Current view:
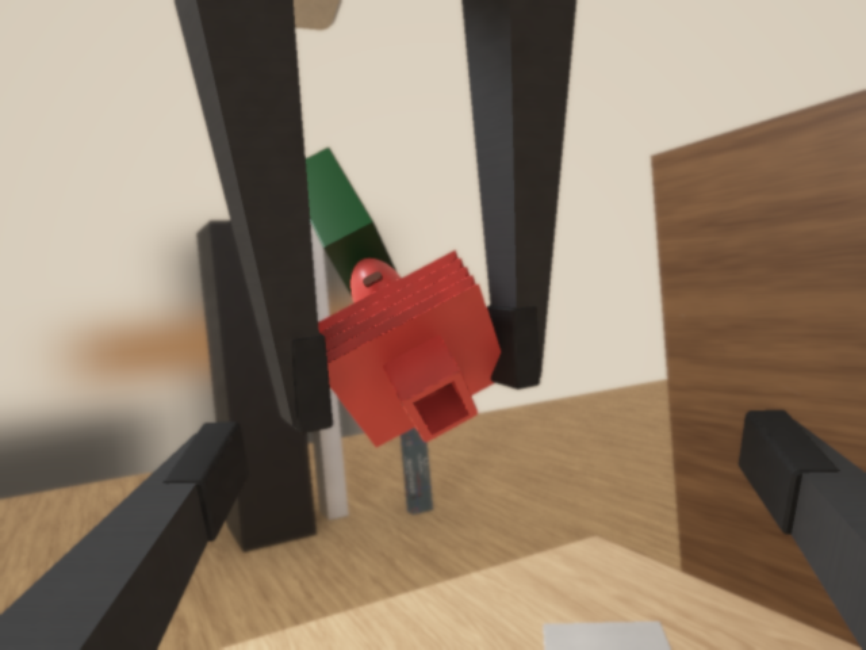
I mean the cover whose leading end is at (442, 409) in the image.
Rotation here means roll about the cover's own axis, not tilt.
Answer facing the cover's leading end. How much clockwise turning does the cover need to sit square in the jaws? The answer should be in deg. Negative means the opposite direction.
30.1
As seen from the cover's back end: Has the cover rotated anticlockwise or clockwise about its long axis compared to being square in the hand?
Clockwise
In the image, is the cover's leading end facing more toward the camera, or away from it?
Toward
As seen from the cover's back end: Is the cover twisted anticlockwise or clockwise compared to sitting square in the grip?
Clockwise
